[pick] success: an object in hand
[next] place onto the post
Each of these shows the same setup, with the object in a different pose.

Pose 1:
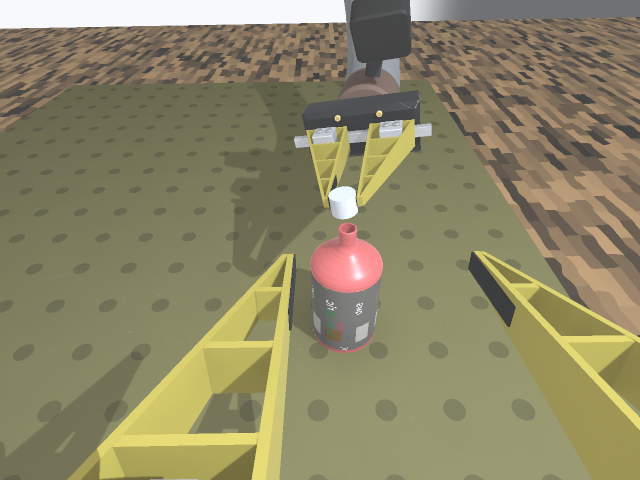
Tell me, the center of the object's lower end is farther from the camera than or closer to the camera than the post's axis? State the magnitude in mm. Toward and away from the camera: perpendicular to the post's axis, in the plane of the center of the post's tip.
4 mm closer

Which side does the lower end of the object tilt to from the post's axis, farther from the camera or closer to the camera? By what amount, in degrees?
1° closer

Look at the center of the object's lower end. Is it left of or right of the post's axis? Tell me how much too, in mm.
2 mm left

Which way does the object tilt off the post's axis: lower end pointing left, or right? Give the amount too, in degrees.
10° right
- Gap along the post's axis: 17 mm

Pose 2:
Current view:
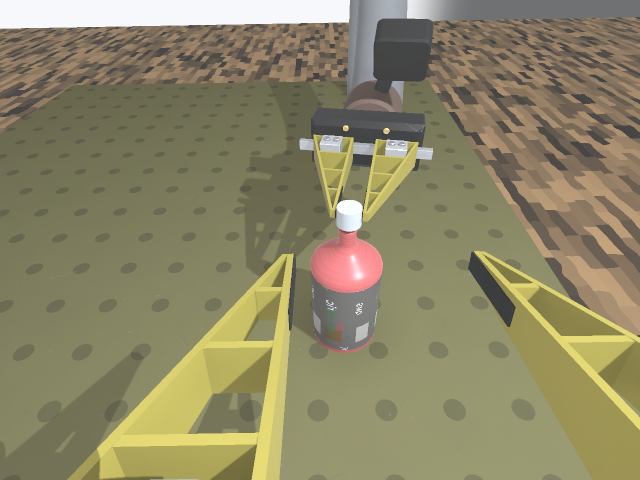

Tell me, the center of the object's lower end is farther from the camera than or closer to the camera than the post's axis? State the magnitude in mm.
0 mm

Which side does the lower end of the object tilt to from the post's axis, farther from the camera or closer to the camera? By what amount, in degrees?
0°

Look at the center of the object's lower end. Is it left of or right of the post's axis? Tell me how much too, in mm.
1 mm right

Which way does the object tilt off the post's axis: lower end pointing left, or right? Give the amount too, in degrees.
0°
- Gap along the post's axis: 4 mm

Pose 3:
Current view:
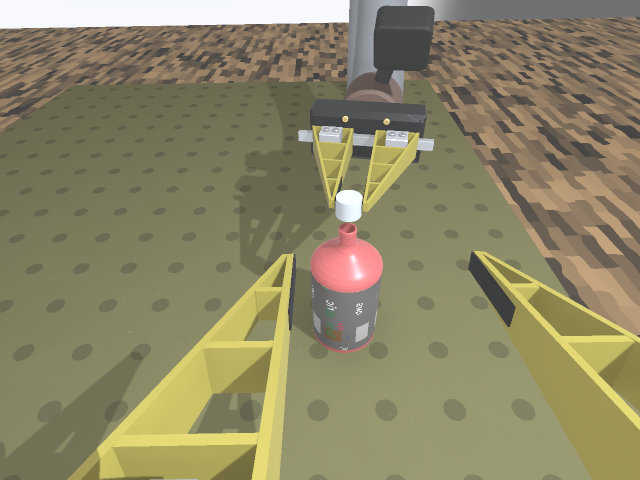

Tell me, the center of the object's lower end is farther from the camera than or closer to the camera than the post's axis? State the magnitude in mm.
0 mm

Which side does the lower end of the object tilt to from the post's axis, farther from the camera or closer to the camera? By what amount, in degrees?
0°

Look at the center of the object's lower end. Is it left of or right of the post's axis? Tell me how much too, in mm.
0 mm

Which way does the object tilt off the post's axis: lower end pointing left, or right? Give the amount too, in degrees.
0°
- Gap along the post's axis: 12 mm

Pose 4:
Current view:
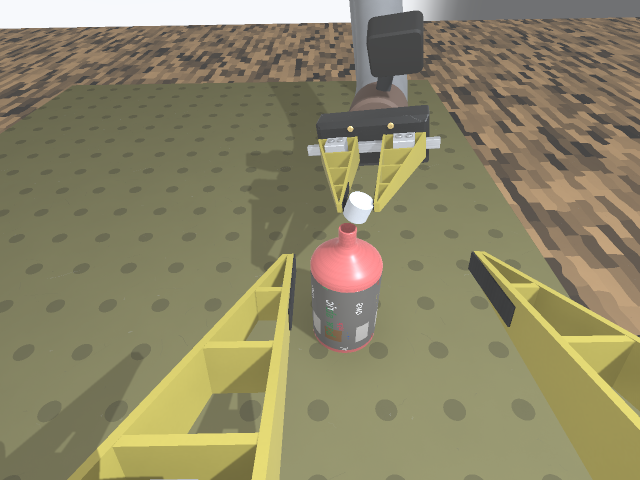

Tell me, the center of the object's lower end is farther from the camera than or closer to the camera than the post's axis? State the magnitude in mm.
5 mm farther

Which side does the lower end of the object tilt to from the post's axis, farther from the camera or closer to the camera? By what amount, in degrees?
6° farther

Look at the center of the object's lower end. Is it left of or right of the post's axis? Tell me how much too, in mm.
4 mm right

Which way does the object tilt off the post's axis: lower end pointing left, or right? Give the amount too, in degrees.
17° left
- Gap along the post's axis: 8 mm

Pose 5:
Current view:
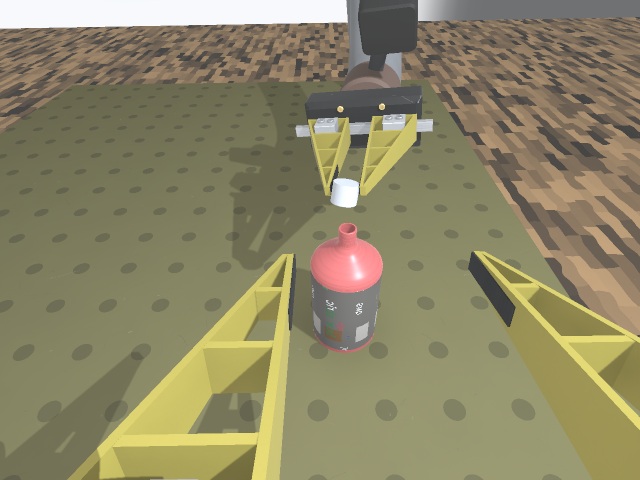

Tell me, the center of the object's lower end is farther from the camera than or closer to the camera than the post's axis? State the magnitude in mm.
0 mm

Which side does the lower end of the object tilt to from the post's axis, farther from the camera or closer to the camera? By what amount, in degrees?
16° closer

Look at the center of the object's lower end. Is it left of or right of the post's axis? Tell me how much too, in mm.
4 mm left

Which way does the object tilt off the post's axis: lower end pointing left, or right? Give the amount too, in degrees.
7° left
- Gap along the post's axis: 21 mm

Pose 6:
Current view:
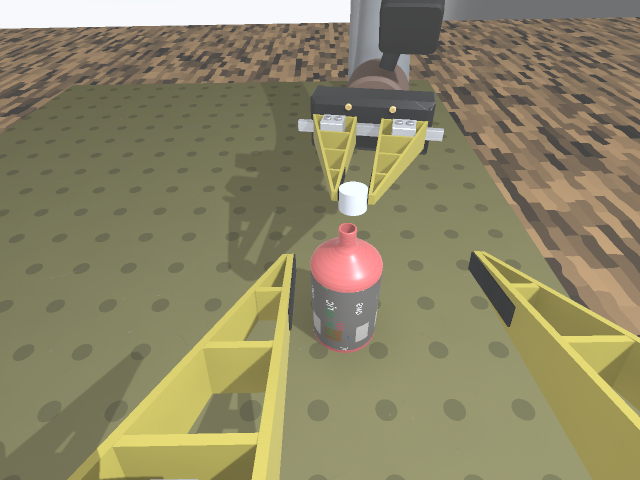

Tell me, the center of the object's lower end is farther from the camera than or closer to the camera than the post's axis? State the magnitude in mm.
15 mm closer

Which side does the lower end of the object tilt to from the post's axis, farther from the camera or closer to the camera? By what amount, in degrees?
3° closer

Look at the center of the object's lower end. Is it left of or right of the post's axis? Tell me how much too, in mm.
3 mm right

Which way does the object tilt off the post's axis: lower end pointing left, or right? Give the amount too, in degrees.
1° right
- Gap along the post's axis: 28 mm

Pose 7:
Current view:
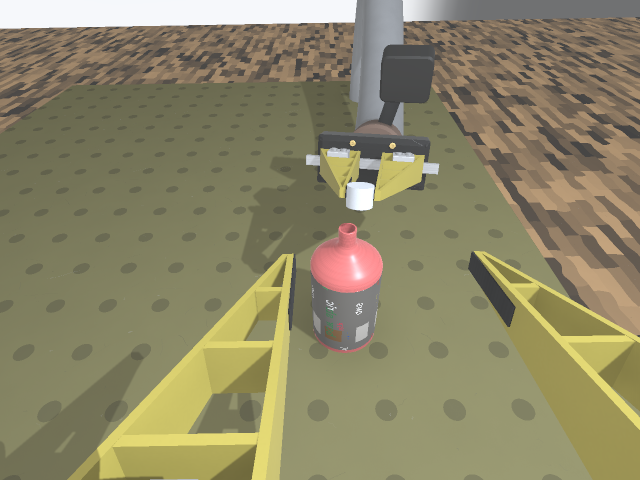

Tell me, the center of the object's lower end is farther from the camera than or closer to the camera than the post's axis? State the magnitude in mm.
4 mm closer

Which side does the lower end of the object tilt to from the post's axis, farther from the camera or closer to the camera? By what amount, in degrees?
18° closer

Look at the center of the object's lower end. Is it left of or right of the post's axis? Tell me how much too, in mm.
7 mm right

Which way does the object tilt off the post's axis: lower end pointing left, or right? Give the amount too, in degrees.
1° left
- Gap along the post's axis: 22 mm
